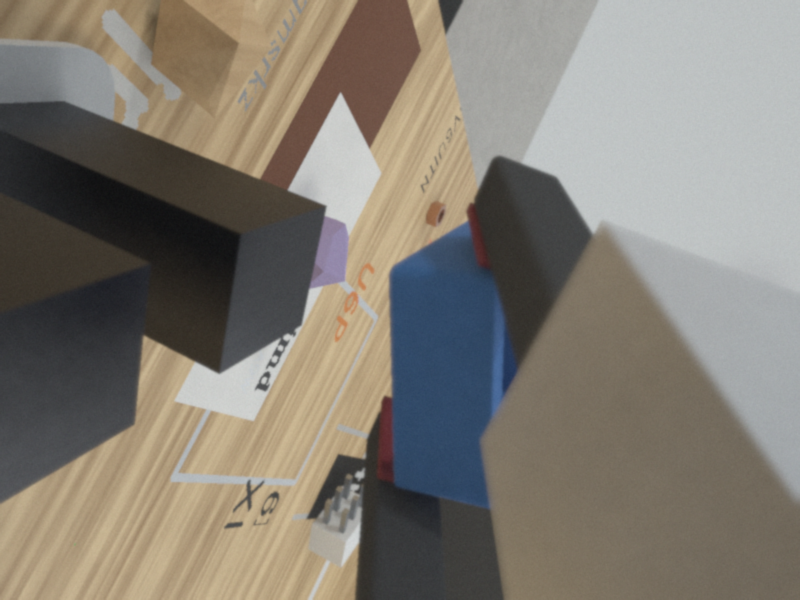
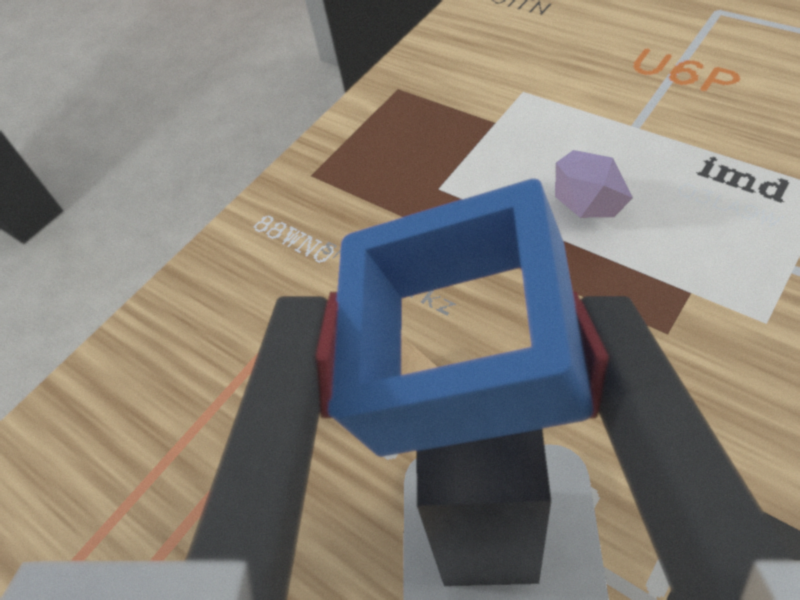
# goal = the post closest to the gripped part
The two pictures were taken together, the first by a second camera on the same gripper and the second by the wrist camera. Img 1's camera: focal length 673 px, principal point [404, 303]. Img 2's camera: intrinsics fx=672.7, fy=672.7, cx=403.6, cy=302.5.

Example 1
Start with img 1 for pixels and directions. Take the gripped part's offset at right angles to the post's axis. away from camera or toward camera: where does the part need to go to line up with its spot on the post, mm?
toward camera, 4.3 mm

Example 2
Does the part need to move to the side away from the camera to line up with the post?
No

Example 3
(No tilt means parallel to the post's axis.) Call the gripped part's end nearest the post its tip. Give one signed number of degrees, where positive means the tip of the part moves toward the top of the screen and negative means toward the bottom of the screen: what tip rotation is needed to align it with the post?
15

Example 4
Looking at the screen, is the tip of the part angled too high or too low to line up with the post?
Too low

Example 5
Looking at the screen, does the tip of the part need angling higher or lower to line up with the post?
Higher

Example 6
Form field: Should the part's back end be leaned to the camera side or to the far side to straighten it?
The back end should be leaned 7° to the far side.

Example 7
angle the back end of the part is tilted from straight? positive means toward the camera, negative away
+7°

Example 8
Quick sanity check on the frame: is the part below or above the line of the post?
Above
